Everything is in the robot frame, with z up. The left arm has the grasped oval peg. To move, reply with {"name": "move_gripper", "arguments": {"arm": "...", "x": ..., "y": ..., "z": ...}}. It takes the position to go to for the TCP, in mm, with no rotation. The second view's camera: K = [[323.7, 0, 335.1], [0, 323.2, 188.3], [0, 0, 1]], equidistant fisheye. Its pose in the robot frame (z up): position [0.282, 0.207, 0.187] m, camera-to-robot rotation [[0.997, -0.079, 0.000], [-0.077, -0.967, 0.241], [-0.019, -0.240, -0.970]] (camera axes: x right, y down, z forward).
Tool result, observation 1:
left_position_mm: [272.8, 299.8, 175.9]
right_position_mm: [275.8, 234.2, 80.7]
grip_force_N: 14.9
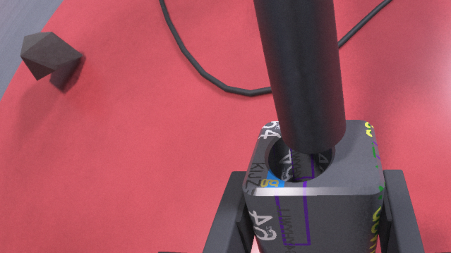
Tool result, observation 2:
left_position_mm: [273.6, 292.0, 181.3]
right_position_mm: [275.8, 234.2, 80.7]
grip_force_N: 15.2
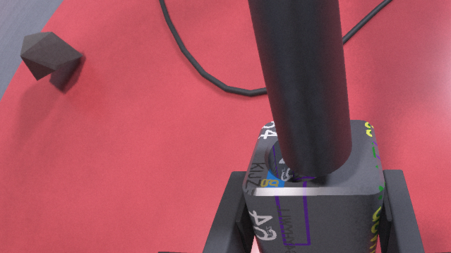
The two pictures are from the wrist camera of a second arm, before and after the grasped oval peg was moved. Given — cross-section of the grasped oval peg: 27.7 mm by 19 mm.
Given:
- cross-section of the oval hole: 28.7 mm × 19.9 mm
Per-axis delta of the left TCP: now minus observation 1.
[0.8, -7.8, 5.4]
